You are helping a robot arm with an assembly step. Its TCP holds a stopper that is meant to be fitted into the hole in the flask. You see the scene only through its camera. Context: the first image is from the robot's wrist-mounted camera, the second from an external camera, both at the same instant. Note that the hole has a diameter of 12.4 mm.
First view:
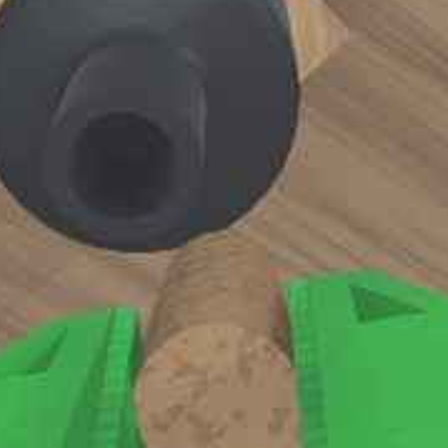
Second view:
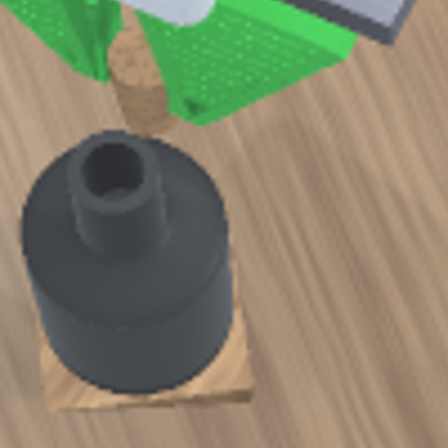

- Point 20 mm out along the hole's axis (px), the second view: (105, 129)
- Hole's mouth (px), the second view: (112, 171)
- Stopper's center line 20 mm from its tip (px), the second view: (144, 64)
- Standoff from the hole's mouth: 40.1 mm
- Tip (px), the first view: (221, 286)
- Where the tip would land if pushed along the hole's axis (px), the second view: (163, 197)
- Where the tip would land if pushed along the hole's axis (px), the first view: (223, 156)
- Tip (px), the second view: (151, 112)
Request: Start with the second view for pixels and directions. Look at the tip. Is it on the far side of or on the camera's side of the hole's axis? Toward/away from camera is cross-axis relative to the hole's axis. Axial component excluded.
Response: Camera's side
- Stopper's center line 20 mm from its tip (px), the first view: (218, 382)
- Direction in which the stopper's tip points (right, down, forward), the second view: [0.21, 0.44, 0.87]
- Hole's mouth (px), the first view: (122, 165)
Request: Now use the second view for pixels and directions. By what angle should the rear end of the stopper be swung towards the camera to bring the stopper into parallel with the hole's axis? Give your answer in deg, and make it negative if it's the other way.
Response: 0
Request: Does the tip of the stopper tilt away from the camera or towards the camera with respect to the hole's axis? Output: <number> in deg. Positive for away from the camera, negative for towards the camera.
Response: 0
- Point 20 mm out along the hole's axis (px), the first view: (109, 224)
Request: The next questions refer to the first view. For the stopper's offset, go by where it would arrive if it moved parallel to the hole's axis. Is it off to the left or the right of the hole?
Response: right
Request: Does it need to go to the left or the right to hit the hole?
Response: left
